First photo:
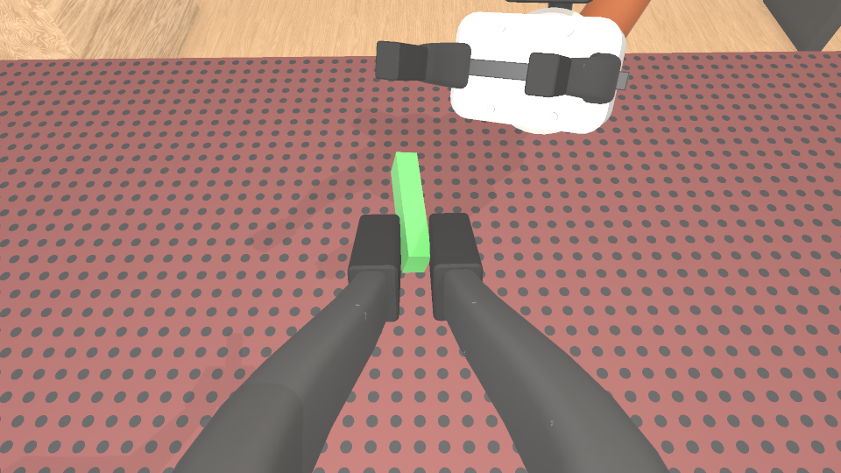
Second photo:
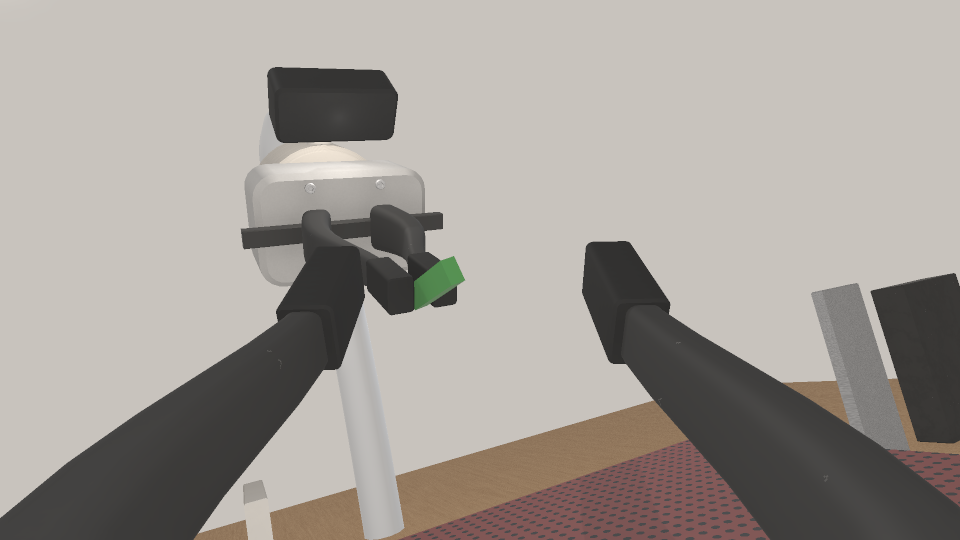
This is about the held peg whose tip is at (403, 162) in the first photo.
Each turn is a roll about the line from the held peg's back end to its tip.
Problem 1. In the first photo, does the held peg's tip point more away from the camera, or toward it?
Away
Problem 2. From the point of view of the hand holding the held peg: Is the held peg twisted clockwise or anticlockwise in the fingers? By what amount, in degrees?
12° clockwise
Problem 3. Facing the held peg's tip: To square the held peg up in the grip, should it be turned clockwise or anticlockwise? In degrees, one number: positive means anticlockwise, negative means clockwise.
-12
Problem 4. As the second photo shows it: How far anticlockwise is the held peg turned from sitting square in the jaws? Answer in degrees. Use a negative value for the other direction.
+12
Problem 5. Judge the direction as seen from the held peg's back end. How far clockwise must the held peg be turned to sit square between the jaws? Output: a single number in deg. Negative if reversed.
-12
